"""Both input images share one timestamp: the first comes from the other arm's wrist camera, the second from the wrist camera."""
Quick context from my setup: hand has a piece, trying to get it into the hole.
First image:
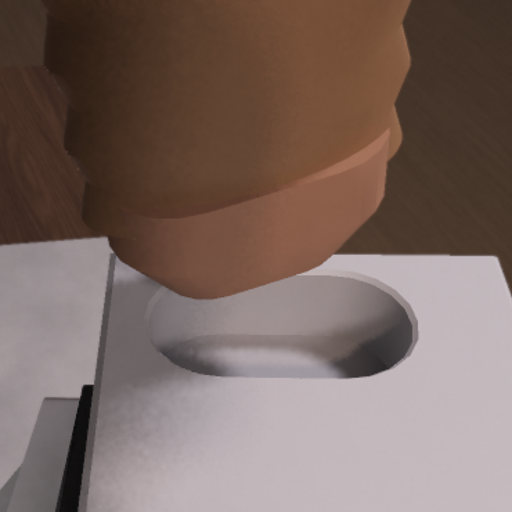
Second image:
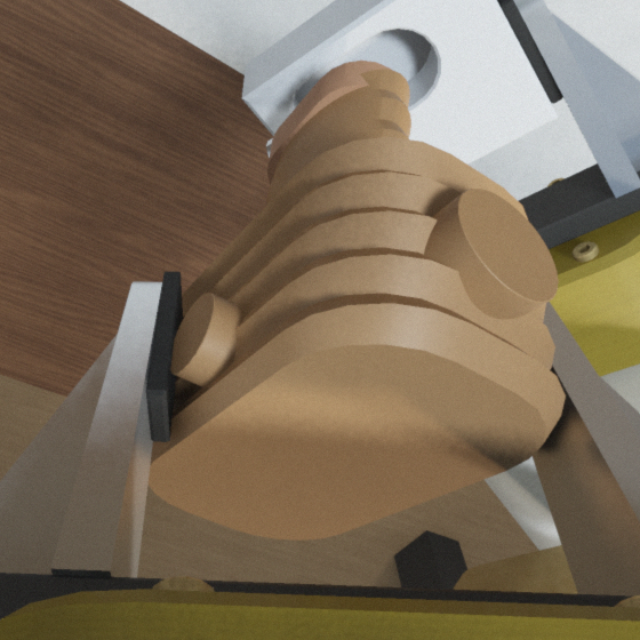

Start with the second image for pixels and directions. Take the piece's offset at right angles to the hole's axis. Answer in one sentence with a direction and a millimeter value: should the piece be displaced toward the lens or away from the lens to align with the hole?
It should be displaced 1.4 mm away from the lens.

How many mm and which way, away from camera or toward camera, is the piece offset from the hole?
1.4 mm toward the camera.

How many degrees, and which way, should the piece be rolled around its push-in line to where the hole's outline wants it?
20° clockwise.

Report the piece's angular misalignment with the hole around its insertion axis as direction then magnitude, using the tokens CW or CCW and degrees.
CCW 20

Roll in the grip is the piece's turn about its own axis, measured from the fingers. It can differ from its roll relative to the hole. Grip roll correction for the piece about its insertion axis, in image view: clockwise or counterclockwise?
counterclockwise

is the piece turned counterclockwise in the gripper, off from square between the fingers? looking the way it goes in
no

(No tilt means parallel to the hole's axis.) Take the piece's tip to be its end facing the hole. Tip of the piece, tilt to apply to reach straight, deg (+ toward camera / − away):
-5°
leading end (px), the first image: [247, 251]
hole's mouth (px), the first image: [280, 319]
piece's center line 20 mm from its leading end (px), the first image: [237, 83]
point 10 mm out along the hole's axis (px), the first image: [288, 248]
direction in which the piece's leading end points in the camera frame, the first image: [0.12, 0.63, 0.77]
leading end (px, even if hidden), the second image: [337, 107]
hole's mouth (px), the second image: [363, 92]
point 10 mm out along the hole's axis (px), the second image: [366, 118]
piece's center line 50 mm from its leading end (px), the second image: [325, 309]
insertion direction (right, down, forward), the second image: [0.10, -0.70, 0.70]
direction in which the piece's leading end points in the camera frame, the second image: [0.15, -0.77, 0.63]
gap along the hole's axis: 6.8 mm
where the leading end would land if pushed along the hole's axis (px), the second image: [335, 89]
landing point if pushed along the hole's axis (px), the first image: [243, 298]

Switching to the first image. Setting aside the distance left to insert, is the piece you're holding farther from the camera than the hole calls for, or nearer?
Farther

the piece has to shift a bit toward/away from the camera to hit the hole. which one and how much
toward, 3.2 mm

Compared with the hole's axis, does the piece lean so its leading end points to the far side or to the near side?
far side

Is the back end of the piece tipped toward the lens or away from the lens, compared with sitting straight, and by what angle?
Toward the lens, 3°
